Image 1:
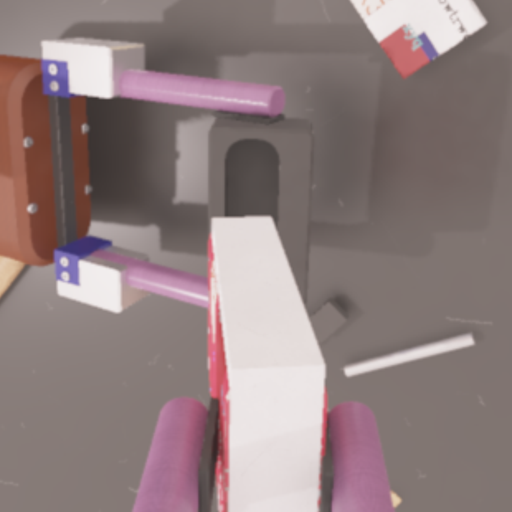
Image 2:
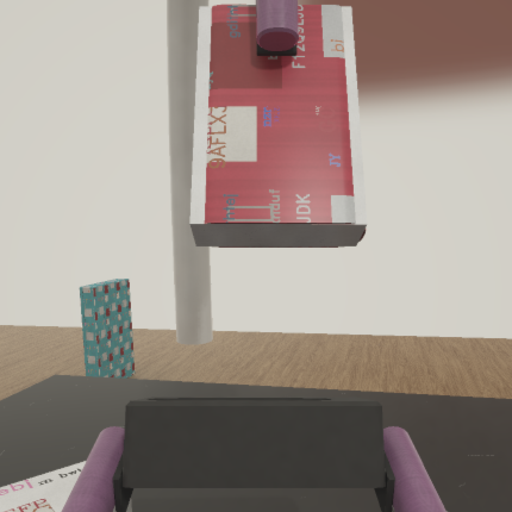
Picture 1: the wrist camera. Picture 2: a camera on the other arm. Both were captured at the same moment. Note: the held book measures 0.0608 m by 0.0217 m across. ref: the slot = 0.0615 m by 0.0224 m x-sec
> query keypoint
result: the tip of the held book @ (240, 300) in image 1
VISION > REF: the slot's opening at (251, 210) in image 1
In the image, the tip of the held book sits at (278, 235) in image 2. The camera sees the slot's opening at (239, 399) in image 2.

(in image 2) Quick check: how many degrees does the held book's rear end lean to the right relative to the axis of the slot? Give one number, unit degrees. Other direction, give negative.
0
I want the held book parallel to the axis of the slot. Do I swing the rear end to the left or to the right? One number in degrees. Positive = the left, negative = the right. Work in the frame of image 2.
0
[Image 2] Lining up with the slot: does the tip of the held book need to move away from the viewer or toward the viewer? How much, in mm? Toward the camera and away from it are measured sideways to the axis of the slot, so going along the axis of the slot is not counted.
away, 1 mm
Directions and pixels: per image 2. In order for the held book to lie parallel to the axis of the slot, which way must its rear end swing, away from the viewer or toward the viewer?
toward
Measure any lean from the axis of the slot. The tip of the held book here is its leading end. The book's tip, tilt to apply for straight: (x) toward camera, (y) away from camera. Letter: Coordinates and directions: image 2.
y
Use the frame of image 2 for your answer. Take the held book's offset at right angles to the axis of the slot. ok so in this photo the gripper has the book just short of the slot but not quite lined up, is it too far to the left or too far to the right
too far to the right
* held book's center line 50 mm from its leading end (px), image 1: (254, 380)
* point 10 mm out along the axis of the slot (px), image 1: (250, 218)
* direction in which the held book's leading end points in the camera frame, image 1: [-0.14, -0.29, 0.95]
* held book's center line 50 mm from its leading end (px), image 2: (277, 116)
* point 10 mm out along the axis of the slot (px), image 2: (240, 369)
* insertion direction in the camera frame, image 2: [0.00, 0.98, -0.17]
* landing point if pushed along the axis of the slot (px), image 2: (280, 399)
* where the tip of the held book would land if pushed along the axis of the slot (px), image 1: (247, 241)
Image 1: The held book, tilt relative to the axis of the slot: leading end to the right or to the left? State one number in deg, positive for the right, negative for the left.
-8
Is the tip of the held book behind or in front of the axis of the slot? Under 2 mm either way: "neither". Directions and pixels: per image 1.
behind
